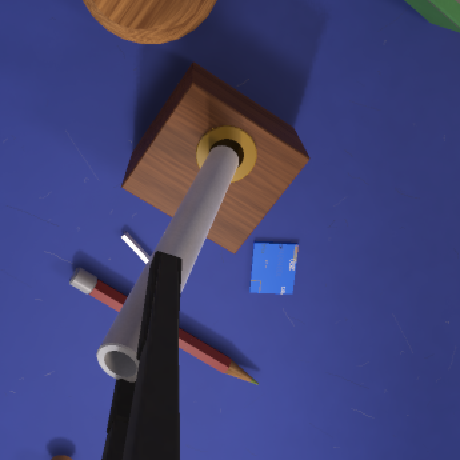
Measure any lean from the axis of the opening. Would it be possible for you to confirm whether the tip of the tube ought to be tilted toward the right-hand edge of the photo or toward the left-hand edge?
It ought to be tilted toward the left-hand edge.

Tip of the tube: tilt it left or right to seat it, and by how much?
Left by 17°

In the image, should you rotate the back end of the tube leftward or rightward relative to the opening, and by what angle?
Rightward, 17°

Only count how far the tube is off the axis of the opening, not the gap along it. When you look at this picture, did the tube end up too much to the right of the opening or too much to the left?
left

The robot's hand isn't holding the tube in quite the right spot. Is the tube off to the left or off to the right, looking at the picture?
It's off to the left.

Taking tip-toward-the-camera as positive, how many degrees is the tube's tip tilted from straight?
5 degrees

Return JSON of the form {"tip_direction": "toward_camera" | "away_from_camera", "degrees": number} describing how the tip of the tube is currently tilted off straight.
{"tip_direction": "toward_camera", "degrees": 5}

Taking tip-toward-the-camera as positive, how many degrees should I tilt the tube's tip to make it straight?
-5 degrees
